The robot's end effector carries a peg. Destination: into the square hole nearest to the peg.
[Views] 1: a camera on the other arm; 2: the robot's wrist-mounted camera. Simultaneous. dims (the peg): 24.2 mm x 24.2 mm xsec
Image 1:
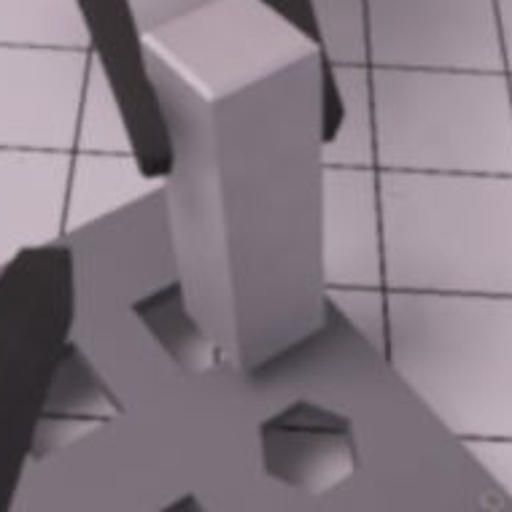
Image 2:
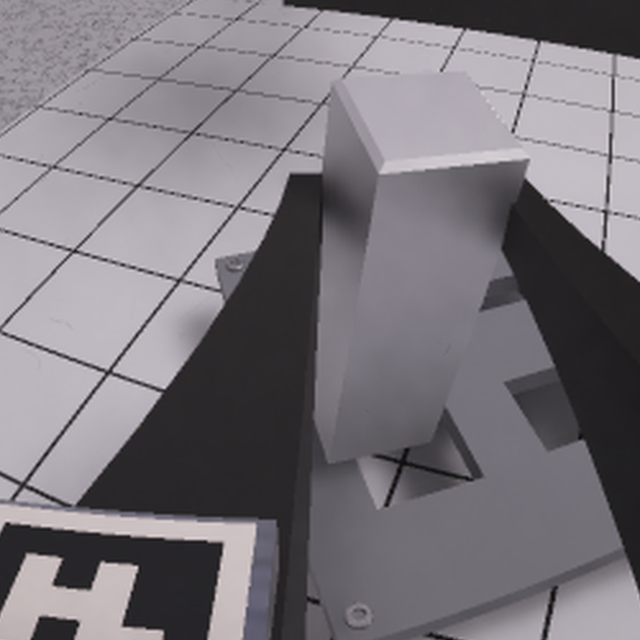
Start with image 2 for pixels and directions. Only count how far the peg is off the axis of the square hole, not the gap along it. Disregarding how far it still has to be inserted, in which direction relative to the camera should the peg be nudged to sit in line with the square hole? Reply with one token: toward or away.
toward
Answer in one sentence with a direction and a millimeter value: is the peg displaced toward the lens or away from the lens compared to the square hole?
It is displaced 6 mm away from the lens.
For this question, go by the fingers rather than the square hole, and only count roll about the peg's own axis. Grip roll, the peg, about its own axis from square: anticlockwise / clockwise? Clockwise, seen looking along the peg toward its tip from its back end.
Anticlockwise
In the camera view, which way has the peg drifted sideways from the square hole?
To the left
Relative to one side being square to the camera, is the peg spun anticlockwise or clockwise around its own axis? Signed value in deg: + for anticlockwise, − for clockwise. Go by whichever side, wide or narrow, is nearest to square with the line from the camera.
+28
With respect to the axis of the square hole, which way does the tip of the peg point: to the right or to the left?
Left
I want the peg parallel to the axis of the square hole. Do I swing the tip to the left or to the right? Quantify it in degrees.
Right, 6 degrees
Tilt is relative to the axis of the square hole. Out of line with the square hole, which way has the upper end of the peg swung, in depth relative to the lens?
Toward the lens
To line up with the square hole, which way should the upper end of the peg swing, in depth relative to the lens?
Away from the lens
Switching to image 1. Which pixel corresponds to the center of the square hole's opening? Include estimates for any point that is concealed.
x=202, y=317
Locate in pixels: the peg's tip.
x=254, y=321
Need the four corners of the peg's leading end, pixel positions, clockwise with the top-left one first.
x=192, y=314, x=265, y=273, x=317, y=327, x=243, y=372
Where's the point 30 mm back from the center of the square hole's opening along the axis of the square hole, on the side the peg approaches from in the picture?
x=206, y=241
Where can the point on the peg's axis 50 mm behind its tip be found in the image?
x=240, y=169
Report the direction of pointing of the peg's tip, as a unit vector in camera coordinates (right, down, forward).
[0.08, 0.65, 0.76]
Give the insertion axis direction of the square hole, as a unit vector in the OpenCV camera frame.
[-0.05, 0.59, 0.81]
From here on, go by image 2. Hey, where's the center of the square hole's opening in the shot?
x=411, y=449
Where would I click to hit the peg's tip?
x=363, y=412
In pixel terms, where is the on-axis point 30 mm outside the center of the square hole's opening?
x=421, y=362
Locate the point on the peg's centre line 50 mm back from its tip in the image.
x=397, y=263
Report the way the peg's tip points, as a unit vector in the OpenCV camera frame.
[-0.10, 0.75, 0.66]
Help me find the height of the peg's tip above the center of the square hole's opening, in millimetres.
5 mm
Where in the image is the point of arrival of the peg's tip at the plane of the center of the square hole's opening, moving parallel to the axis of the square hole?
x=363, y=424
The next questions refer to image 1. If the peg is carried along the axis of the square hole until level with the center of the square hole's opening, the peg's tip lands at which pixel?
x=253, y=332
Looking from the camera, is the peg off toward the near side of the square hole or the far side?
Near side
